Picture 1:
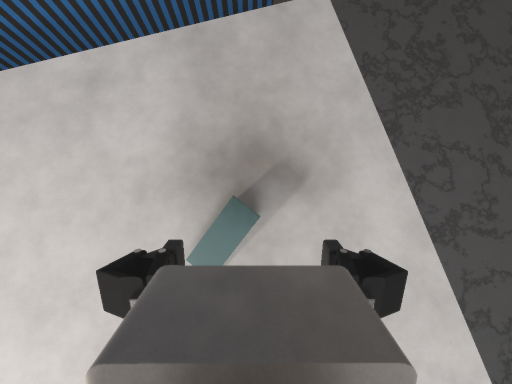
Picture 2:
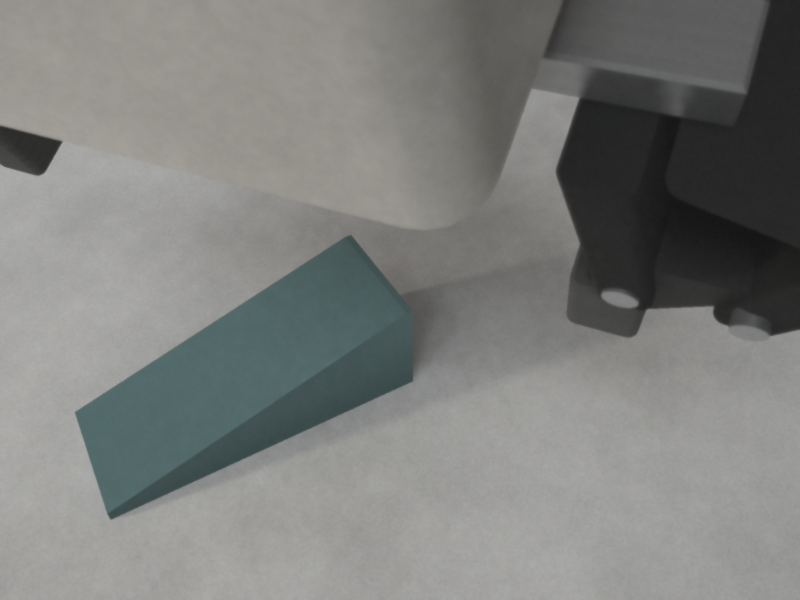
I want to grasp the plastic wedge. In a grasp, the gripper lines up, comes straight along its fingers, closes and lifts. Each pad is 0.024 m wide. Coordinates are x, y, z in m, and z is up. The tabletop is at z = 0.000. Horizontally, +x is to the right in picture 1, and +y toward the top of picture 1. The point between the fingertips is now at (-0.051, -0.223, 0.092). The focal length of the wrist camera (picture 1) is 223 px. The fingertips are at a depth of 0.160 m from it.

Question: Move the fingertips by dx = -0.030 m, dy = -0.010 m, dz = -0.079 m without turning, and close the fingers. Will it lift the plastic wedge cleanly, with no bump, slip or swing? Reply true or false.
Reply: false

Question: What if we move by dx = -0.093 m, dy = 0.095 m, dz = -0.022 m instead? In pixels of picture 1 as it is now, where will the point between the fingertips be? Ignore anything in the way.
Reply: (148, 141)

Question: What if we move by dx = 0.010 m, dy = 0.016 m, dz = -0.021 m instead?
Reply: (265, 233)
